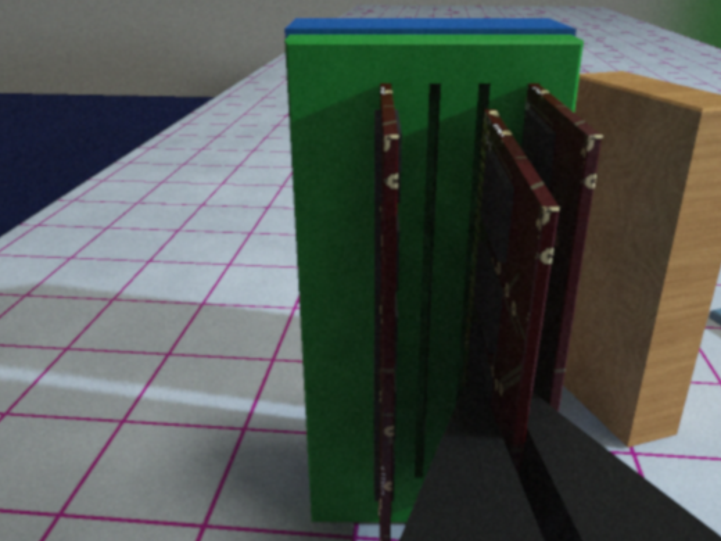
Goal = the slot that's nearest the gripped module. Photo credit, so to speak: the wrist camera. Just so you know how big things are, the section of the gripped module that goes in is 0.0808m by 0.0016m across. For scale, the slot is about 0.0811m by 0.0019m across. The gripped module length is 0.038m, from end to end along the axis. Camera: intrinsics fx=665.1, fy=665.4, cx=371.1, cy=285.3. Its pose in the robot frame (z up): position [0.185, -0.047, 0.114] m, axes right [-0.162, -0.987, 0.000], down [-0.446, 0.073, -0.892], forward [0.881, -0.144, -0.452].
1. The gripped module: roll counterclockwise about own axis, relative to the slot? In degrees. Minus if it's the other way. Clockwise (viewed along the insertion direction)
0
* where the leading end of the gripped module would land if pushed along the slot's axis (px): (466, 321)
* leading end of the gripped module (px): (470, 335)
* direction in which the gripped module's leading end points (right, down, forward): [-0.01, -0.49, 0.87]
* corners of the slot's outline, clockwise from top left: (477, 93), (489, 93), (460, 472), (451, 472)

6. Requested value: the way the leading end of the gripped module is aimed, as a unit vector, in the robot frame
[0.99, -0.16, 0.04]
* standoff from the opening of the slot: 5.0 mm

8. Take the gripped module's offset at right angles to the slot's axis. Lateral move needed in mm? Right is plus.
0.7 mm

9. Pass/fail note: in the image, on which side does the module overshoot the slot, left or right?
Left

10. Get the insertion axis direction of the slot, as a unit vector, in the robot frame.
[0.99, -0.16, 0.00]

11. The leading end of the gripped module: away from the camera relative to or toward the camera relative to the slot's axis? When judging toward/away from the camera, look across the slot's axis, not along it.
away

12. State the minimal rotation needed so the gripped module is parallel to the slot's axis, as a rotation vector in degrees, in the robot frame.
[0, 2, 0]
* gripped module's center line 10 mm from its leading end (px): (478, 368)
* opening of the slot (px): (467, 309)

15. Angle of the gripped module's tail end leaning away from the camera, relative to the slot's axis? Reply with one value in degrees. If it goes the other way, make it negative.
+2

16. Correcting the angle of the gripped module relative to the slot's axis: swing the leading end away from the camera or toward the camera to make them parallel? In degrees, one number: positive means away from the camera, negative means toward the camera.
+2
